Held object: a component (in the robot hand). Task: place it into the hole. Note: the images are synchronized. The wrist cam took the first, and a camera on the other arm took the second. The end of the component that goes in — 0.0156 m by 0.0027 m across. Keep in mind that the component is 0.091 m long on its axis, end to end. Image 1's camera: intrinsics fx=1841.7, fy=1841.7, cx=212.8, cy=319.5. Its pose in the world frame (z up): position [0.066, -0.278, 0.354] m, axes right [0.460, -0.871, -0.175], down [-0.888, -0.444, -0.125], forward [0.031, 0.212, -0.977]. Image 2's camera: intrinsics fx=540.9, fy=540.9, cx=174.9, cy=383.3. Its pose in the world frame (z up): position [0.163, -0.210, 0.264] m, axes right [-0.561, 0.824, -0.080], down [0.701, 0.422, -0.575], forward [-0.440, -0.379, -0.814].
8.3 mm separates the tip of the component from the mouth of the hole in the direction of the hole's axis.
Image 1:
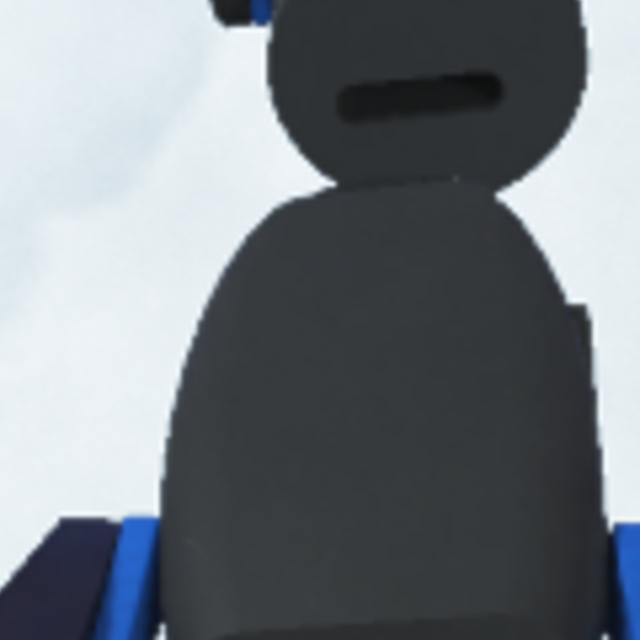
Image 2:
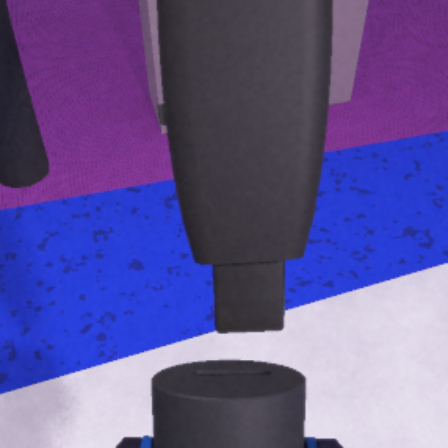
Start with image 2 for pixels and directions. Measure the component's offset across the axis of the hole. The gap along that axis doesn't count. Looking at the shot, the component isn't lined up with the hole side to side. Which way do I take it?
Left
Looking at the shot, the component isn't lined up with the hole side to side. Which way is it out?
Right
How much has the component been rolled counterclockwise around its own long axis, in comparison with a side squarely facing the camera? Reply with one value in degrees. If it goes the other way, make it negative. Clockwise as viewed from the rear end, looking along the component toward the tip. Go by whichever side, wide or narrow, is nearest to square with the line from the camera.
2
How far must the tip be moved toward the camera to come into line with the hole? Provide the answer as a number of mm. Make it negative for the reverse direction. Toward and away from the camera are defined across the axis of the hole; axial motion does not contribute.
6
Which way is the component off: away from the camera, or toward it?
away
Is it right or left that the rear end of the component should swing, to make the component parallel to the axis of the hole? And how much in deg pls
Right, 2°
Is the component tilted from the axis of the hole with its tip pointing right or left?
Right
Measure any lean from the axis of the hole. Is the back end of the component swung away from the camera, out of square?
No
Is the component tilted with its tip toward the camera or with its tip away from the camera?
It's tilted 9° with its tip away from the camera.
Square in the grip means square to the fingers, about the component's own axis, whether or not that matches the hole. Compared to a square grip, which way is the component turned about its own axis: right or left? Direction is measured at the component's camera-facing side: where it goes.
Right
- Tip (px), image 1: [385, 193]
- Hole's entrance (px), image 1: [419, 98]
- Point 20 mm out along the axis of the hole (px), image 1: [418, 189]
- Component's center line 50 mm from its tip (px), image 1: [383, 406]
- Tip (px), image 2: [249, 330]
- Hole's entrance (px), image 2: [231, 372]
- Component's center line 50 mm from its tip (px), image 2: [244, 79]
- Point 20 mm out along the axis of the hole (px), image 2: [231, 280]
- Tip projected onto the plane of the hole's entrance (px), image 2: [249, 366]
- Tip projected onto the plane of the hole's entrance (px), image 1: [386, 156]
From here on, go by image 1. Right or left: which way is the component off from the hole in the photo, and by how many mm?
Left, 3 mm
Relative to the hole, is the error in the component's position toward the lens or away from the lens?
Away from the lens
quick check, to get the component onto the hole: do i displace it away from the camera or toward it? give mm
toward the camera, 7 mm
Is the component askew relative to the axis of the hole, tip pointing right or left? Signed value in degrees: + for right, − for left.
-1
